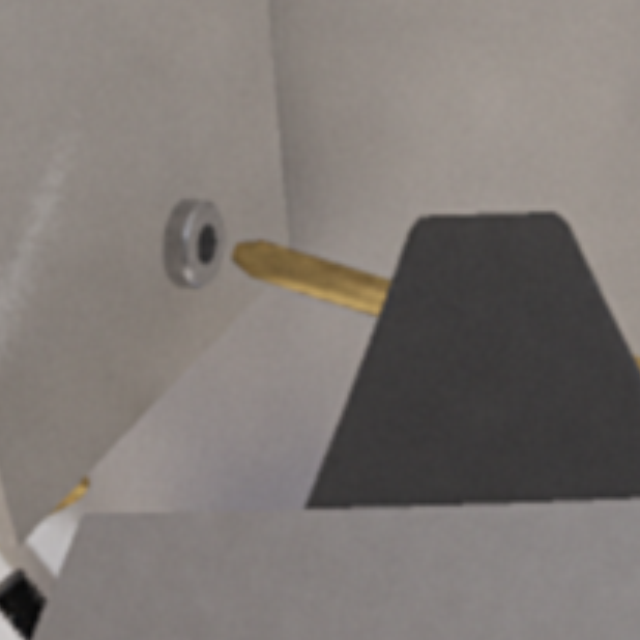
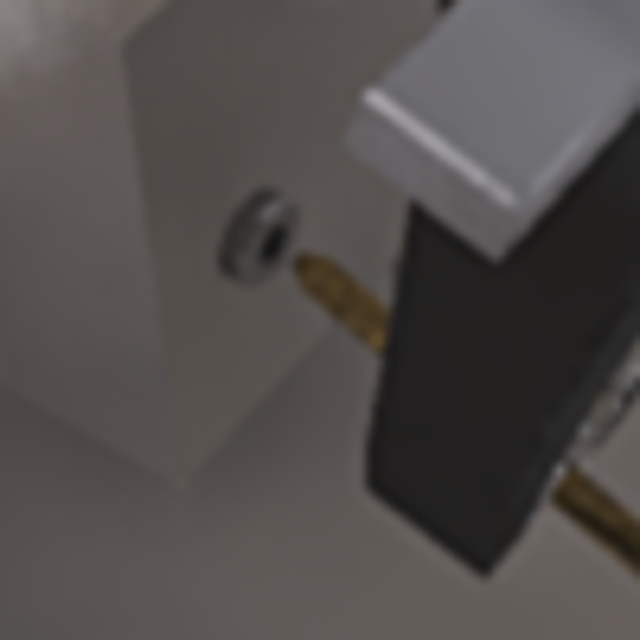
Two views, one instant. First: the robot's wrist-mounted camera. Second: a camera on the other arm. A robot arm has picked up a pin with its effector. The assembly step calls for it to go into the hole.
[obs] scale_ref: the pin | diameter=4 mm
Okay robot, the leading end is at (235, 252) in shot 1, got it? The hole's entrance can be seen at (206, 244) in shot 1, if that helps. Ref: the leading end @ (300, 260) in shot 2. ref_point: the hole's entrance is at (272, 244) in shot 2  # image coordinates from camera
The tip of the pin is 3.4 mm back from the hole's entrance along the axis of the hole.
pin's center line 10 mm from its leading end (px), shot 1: (327, 280)
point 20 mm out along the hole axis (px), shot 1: (391, 262)
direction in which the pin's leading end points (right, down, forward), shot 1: [-0.95, -0.29, 0.12]
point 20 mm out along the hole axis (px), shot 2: (453, 340)
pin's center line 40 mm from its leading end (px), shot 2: (608, 523)
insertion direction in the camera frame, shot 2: [-0.85, -0.43, 0.30]
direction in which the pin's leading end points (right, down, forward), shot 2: [-0.71, -0.57, 0.41]
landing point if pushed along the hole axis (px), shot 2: (269, 244)
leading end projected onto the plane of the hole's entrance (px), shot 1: (205, 249)
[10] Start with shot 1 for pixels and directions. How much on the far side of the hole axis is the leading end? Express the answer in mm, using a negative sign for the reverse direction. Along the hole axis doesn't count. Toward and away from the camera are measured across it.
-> -0.2
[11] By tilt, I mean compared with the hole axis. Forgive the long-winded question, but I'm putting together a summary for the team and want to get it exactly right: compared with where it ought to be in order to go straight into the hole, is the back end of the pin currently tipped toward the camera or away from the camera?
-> Away
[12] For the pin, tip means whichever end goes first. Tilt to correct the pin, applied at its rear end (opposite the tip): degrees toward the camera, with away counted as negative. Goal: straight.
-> 6°
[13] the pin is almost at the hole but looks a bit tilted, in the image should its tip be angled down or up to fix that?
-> its tip should be angled down.
